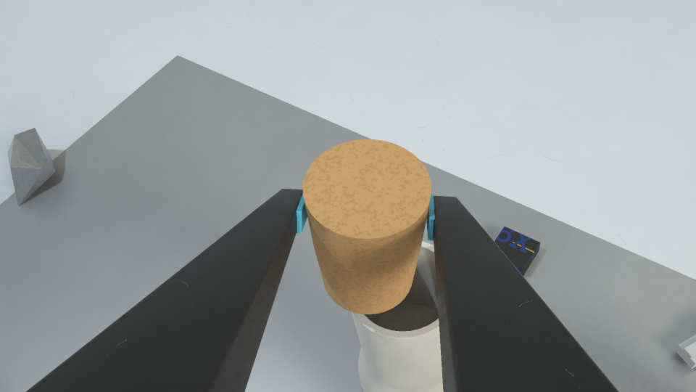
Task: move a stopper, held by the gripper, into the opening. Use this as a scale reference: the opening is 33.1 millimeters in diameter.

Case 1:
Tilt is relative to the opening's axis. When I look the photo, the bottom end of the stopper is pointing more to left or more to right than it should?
left
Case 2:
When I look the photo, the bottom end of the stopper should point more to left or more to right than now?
right
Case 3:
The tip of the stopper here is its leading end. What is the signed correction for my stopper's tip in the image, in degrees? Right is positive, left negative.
6.3°
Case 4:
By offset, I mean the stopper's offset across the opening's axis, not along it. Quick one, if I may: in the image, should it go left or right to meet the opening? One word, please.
right
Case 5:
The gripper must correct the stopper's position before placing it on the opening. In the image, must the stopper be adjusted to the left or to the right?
To the right
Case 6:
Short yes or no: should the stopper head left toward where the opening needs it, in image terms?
No
